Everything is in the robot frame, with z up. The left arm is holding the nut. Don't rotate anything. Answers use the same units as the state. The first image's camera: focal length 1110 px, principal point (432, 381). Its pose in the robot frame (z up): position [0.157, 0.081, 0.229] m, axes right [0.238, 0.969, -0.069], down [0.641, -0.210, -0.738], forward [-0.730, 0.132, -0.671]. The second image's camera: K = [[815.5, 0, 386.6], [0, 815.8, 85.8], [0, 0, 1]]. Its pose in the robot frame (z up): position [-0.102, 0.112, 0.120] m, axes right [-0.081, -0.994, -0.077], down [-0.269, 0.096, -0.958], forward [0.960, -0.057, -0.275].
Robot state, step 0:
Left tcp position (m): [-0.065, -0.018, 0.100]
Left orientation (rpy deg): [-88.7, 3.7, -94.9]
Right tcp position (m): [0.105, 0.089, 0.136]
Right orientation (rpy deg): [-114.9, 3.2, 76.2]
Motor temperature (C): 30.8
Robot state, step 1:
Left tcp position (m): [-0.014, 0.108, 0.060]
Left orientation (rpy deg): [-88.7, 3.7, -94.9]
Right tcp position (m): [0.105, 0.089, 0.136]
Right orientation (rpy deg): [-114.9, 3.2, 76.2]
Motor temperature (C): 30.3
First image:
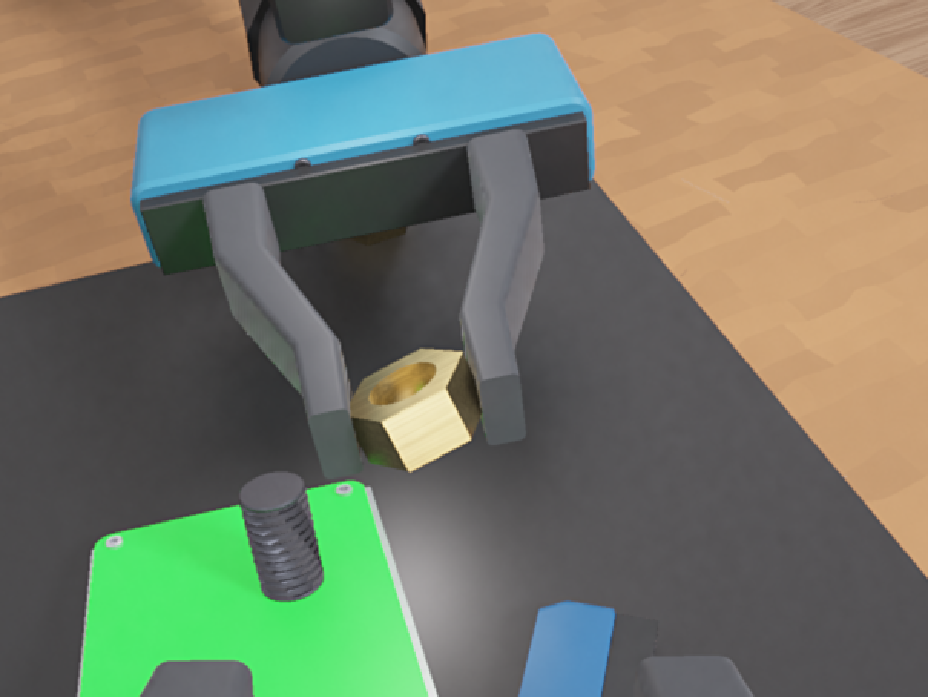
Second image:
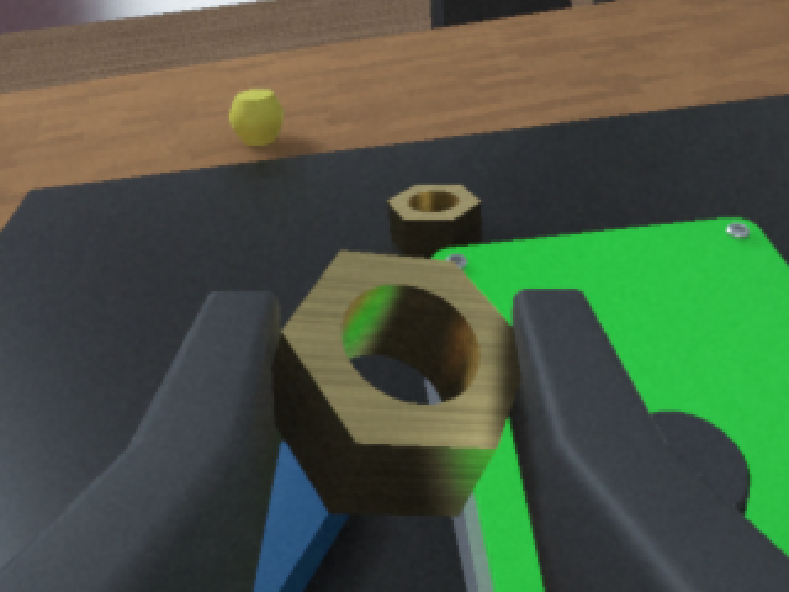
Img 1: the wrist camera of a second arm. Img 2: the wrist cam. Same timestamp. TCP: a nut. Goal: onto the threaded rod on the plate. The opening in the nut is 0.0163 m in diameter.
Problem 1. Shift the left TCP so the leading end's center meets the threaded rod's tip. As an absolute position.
[-0.017, 0.071, 0.050]
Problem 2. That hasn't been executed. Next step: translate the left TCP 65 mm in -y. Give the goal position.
[-0.014, 0.043, 0.060]
